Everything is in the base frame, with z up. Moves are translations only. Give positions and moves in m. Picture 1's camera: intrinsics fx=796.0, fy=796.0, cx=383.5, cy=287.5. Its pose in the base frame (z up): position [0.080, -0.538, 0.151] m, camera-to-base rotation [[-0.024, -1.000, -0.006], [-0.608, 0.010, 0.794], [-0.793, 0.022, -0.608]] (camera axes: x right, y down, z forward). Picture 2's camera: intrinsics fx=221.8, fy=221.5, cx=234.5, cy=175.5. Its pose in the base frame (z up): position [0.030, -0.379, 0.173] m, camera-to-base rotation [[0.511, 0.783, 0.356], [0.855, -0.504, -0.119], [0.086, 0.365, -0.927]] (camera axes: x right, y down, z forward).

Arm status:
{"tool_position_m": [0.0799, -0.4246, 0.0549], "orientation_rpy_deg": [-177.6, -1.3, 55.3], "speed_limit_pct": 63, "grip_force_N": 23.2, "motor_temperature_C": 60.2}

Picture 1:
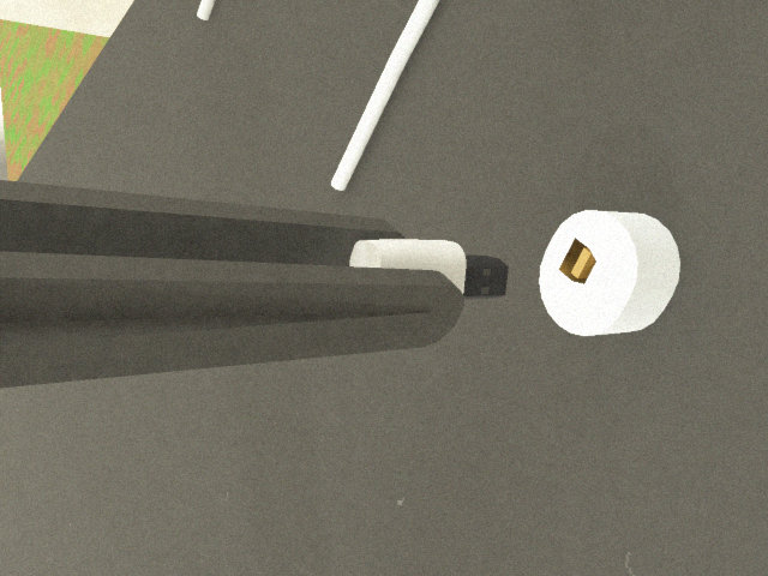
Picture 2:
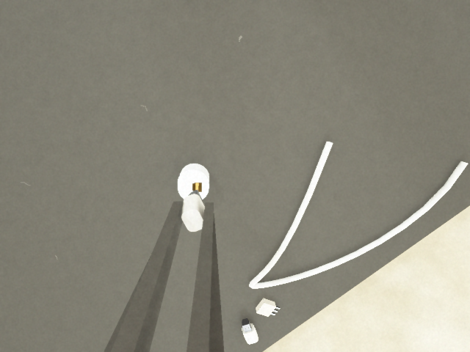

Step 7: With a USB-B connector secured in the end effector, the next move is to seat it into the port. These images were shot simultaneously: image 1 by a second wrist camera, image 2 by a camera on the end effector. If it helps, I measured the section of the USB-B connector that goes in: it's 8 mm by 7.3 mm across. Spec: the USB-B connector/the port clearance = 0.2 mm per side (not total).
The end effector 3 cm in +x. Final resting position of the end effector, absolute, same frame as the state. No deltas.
[0.1099, -0.4246, 0.0549]
